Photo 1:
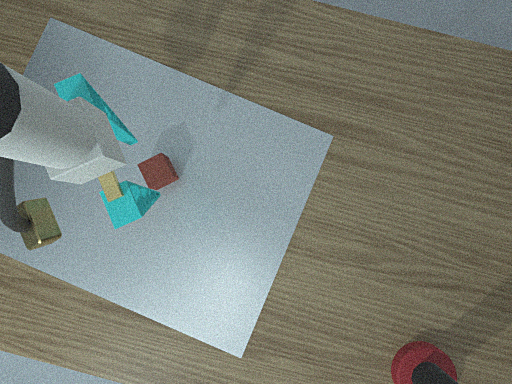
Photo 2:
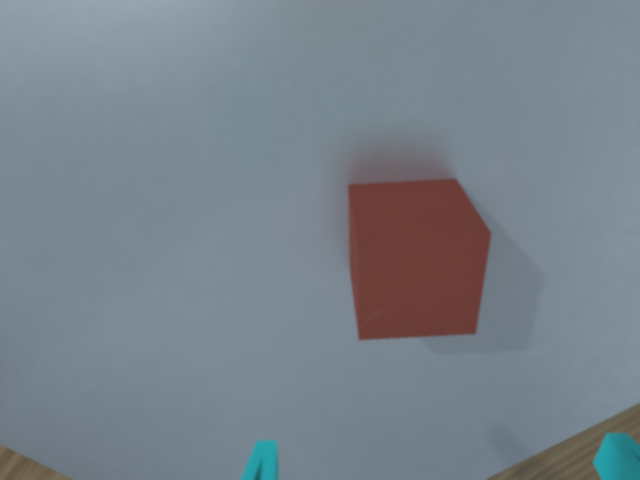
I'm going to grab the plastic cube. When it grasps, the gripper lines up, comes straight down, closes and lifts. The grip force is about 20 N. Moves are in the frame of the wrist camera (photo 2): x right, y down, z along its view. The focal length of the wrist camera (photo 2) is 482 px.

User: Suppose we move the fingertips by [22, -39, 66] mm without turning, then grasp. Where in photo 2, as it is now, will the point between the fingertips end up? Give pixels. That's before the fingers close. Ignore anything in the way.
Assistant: [456, 261]

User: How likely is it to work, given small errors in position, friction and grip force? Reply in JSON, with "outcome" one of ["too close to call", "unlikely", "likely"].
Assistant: {"outcome": "too close to call"}

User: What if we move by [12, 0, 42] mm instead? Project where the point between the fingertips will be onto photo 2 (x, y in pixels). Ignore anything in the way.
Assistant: [444, 391]

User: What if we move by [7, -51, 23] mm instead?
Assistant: [445, 223]

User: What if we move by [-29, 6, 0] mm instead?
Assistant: [307, 477]

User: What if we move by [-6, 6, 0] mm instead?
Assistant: [411, 477]
